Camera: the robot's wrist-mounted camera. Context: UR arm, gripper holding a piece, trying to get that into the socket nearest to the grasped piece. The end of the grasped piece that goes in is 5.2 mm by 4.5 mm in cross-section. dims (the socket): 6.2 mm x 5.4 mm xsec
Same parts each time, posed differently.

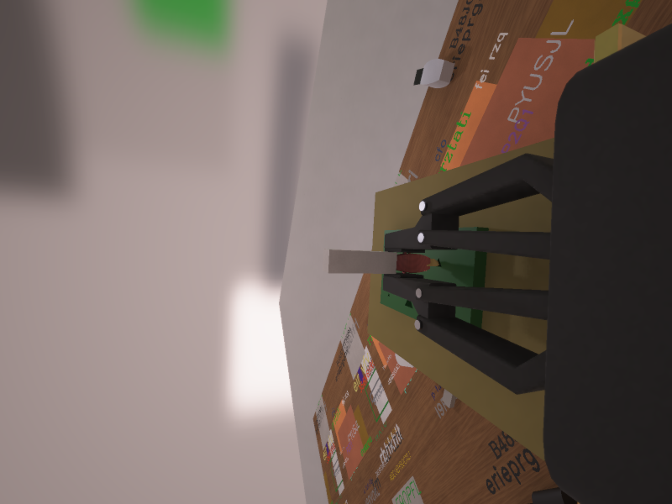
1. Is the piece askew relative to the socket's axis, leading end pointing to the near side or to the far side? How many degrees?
0°
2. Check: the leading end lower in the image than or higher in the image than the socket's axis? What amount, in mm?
0 mm
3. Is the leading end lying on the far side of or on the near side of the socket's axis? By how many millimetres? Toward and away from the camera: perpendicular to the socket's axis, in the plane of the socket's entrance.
0 mm

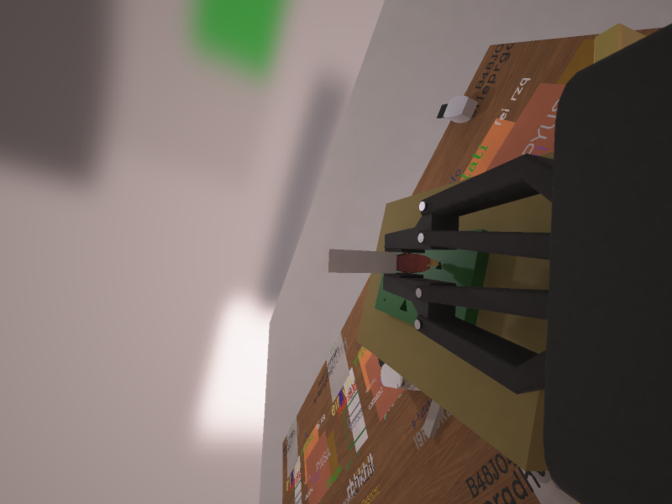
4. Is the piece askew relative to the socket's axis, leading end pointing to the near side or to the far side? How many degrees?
2° to the far side
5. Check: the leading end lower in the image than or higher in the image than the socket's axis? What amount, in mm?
1 mm higher
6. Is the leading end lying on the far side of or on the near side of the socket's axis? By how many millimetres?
0 mm

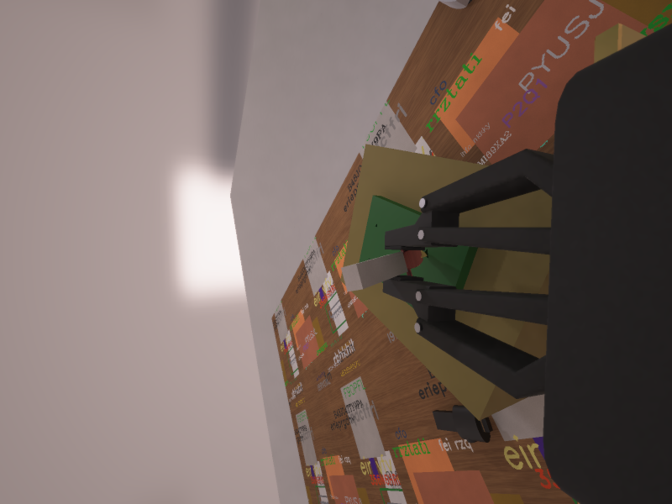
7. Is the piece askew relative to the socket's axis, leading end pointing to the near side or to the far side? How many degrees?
16° to the far side
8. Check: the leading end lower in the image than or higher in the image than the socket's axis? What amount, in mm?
0 mm
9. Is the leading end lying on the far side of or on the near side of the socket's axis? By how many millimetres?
0 mm

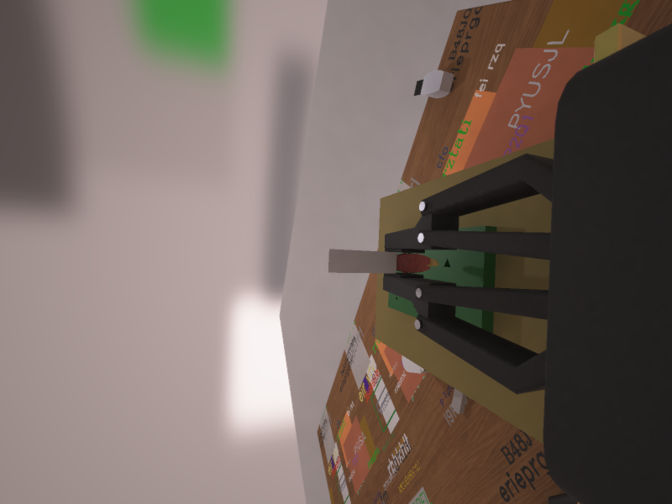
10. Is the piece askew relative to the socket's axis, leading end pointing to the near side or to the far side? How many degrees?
0°
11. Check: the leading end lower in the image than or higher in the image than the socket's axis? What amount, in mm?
0 mm
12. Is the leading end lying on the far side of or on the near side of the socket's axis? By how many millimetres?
0 mm

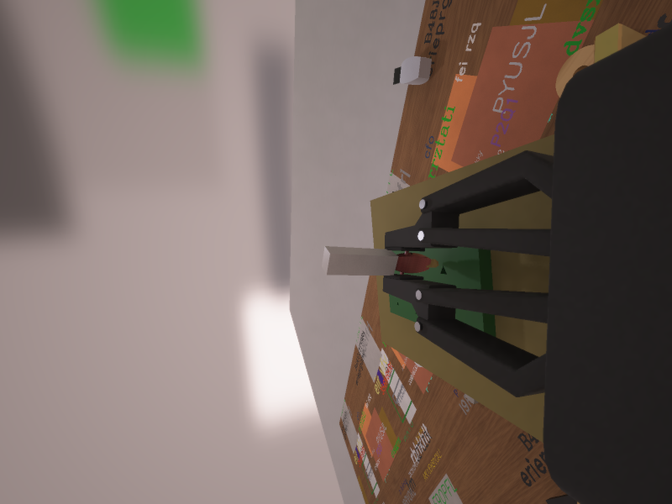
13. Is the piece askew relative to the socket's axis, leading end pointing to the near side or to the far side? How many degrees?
1° to the far side
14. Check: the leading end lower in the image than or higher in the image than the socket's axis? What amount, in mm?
5 mm higher
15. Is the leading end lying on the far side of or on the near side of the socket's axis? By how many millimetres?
2 mm to the far side

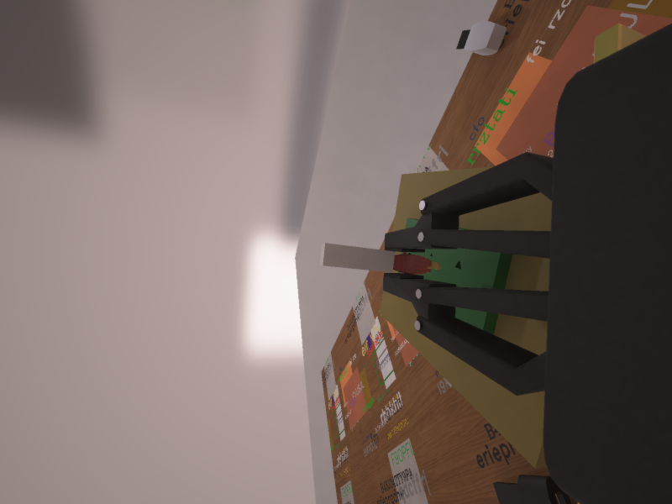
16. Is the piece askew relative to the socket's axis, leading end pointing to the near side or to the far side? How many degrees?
5° to the near side
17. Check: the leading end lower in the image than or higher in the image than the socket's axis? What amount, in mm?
2 mm lower
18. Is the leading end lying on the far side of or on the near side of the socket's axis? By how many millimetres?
2 mm to the far side

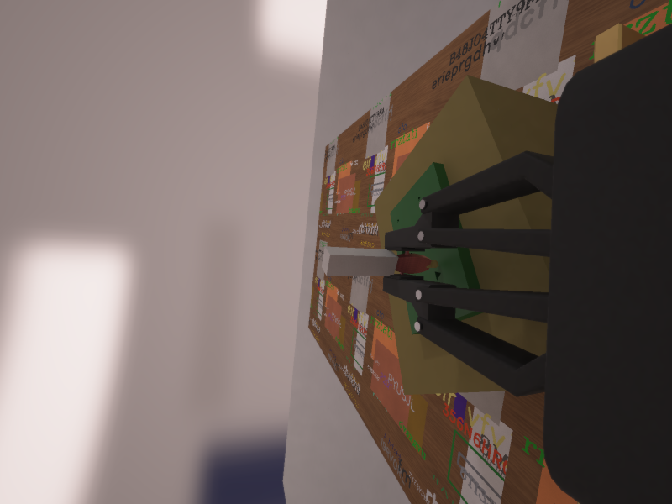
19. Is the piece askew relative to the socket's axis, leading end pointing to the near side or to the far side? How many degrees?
1° to the far side
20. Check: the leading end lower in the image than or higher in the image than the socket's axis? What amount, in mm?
7 mm higher
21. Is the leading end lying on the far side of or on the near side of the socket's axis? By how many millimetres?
1 mm to the near side

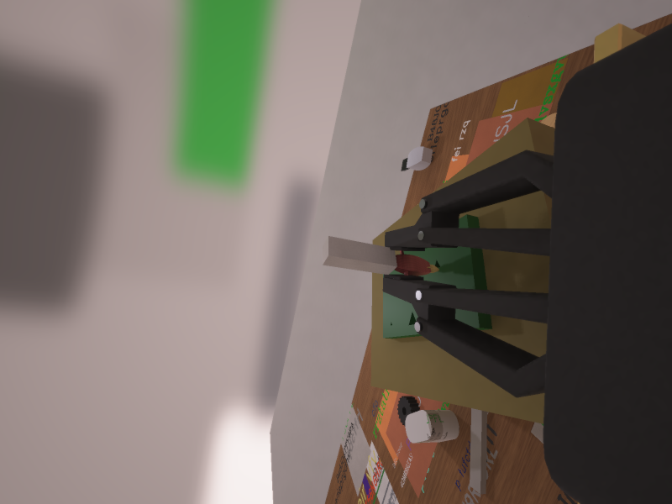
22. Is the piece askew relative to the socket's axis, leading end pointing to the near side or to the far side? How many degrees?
0°
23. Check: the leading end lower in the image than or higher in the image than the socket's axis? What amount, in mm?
3 mm lower
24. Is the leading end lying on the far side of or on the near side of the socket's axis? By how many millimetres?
2 mm to the near side
